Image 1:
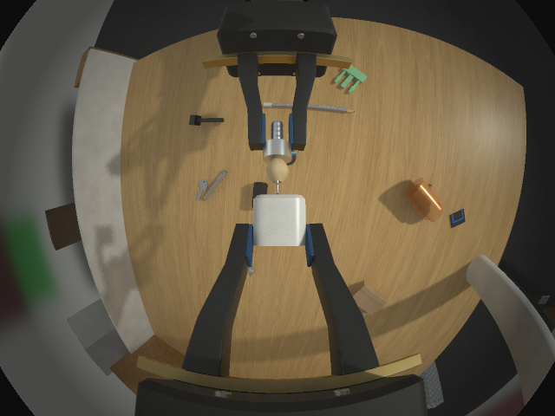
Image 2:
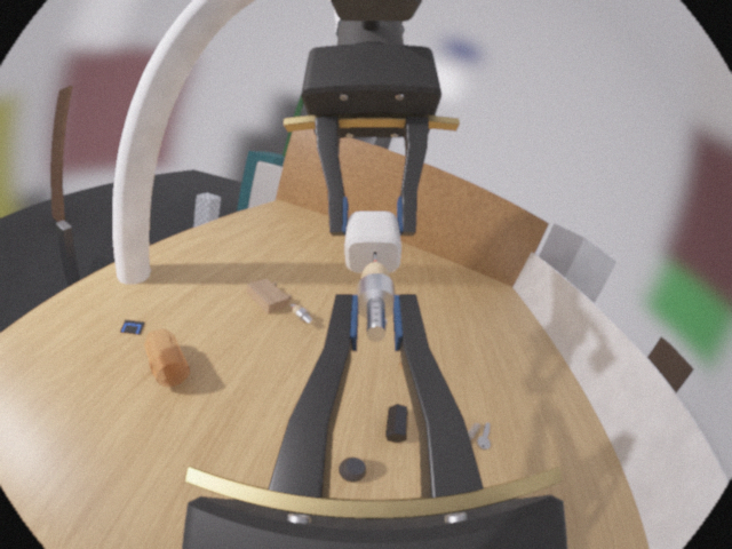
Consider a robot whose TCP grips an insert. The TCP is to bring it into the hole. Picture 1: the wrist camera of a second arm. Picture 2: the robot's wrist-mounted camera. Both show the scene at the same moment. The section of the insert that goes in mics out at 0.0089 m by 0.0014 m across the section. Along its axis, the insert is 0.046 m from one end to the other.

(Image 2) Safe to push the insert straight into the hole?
Yes. It's lined up and straight, so slide it straight in.

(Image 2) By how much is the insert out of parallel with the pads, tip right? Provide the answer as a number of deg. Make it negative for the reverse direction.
0

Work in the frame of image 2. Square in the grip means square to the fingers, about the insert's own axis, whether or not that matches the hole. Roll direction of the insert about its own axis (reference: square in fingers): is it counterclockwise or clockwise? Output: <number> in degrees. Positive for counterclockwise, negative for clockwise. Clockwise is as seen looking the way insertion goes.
0

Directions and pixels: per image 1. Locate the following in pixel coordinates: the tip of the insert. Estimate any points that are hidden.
(277, 194)

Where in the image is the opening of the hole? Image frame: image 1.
(277, 196)

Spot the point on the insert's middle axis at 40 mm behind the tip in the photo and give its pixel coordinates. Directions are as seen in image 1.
(277, 132)

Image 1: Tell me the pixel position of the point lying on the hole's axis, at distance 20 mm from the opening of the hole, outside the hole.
(277, 164)

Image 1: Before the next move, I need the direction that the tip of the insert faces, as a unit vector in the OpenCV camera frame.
[0.00, 1.00, -0.06]

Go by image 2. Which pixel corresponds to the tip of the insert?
(375, 260)

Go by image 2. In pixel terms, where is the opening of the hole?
(375, 258)

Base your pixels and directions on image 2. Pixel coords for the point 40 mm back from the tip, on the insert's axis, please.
(376, 322)

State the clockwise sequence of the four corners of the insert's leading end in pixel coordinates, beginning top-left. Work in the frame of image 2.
(374, 254), (376, 254), (376, 266), (373, 266)

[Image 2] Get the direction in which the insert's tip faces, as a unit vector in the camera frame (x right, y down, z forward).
[0.02, -0.68, 0.73]

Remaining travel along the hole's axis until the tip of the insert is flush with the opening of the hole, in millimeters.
1.6 mm

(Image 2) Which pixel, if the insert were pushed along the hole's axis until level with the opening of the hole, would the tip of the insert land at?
(375, 258)

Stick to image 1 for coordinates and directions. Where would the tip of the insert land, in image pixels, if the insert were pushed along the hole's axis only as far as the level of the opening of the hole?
(277, 196)
